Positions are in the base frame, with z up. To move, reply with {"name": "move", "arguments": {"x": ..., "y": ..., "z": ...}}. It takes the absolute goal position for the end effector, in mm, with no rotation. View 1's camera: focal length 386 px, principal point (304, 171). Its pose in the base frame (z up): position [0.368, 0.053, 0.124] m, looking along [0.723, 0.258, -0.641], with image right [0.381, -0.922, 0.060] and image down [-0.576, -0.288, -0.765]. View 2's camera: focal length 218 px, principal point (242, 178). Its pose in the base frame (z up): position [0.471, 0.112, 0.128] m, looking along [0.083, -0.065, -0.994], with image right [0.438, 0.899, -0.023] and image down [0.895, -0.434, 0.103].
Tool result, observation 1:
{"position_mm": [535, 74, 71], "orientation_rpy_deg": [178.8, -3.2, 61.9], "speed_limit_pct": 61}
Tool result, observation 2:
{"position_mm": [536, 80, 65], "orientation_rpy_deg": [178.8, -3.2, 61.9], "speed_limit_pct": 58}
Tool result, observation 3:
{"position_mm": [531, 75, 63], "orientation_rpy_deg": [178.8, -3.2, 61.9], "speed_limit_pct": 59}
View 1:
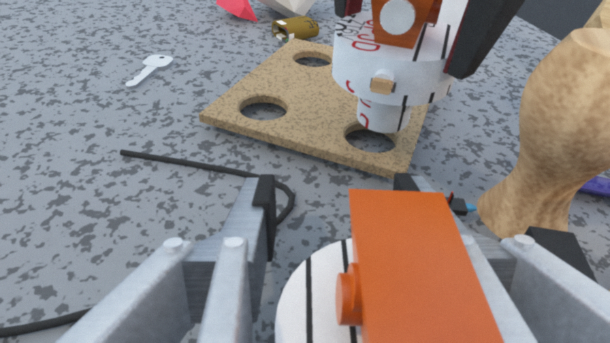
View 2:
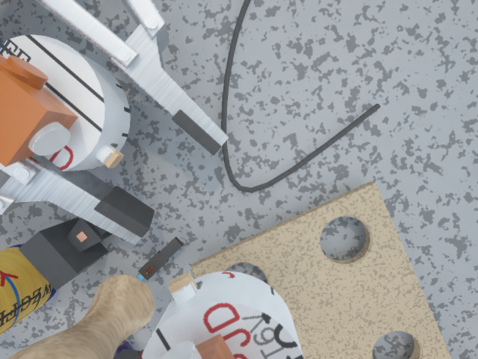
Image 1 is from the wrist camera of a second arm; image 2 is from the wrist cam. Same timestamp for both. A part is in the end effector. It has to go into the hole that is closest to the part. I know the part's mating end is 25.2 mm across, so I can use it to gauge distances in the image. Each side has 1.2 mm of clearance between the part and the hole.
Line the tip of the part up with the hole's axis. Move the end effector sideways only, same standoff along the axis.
{"name": "move", "arguments": {"x": 535, "y": 79, "z": 63}}
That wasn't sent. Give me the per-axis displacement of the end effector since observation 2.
[-5, -5, -2]
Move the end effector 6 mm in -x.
{"name": "move", "arguments": {"x": 525, "y": 75, "z": 63}}
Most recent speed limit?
59%
